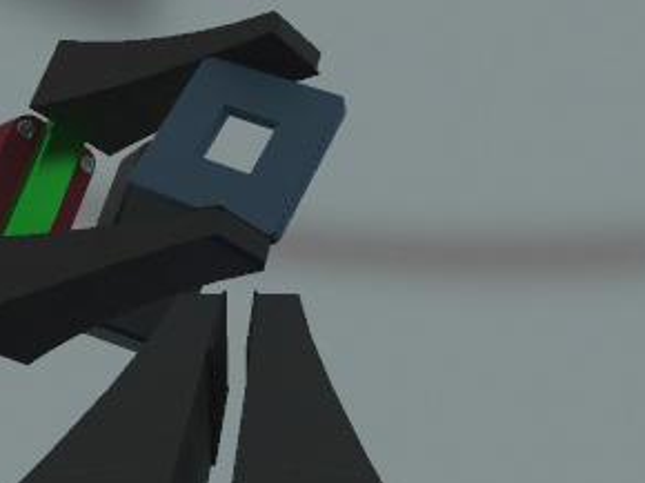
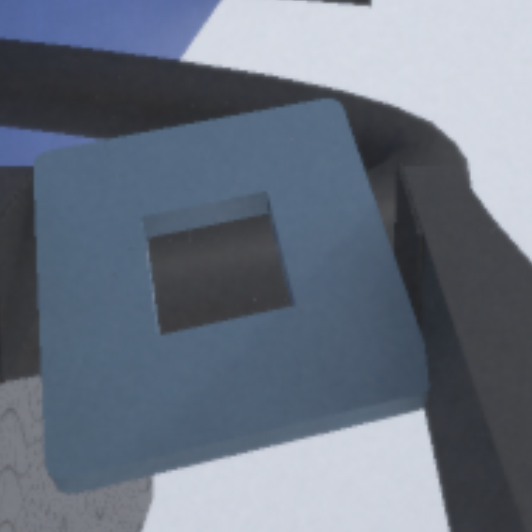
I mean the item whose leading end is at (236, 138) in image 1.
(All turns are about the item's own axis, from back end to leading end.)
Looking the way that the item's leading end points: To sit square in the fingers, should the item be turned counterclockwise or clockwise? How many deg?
clockwise, 12.9 degrees
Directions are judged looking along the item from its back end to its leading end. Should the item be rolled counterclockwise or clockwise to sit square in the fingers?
clockwise
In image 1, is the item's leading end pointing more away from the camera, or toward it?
toward
